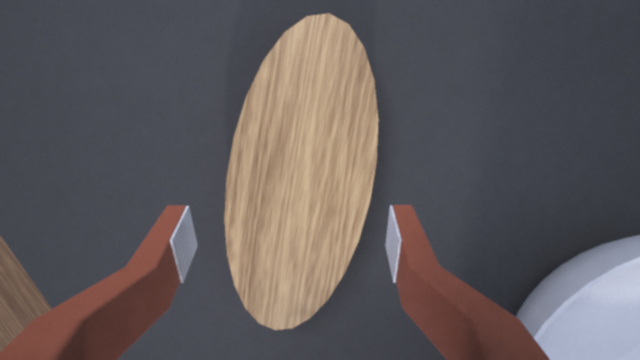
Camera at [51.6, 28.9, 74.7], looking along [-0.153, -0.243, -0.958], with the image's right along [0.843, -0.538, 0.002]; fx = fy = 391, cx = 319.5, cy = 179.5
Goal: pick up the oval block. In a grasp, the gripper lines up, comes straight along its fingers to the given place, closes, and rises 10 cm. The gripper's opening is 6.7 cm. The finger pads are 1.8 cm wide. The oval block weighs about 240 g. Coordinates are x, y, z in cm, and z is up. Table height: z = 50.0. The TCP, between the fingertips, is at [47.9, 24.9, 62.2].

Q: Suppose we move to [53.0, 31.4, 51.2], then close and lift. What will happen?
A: It slips out as the fingers close.
